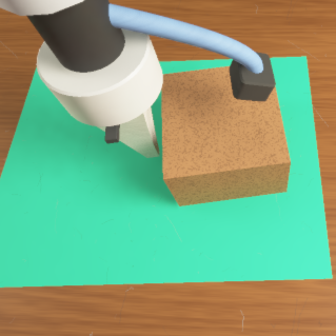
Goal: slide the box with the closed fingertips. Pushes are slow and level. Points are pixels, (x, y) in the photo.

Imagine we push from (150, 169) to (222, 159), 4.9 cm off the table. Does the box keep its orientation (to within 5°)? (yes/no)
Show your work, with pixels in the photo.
In the photo, it goes mostly right.
The center of mass is at (224, 133). Projected to the push's height, it's at (223, 127).
The push's line passes below the center of mass.
Pushing right, below the center of mass, turns it counterclockwise.
Answer: no
